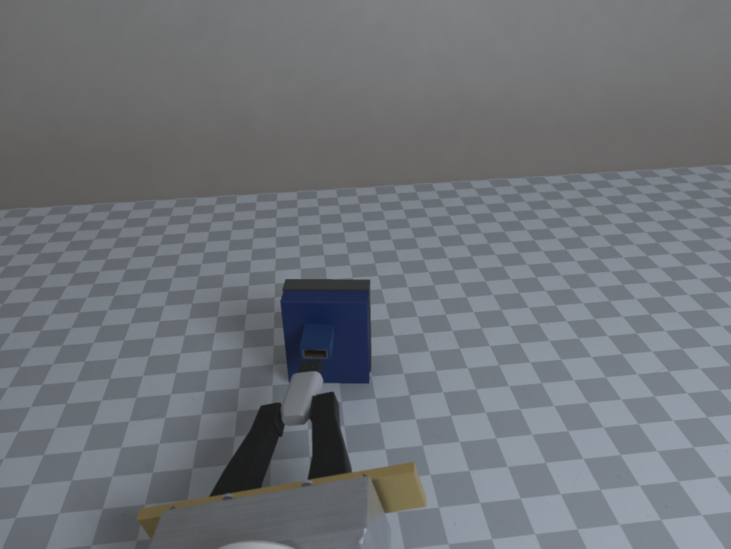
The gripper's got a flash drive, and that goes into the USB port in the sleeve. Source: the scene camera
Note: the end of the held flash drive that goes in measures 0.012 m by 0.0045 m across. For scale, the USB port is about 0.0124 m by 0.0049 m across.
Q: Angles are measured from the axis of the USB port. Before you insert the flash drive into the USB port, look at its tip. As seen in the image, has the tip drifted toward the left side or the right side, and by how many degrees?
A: The right side, 5 degrees
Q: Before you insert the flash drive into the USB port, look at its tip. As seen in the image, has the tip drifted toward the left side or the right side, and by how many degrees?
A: The right side, 5 degrees
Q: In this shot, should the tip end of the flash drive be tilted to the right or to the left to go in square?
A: It should be tilted to the left.
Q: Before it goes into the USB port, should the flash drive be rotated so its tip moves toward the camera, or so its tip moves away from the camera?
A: It should be rotated so its tip moves away from the camera.
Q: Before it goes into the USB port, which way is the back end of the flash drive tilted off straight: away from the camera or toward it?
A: The back end is tilted 5° away from the camera.
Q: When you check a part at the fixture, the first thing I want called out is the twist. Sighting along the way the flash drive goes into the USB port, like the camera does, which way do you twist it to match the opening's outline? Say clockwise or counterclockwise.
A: clockwise
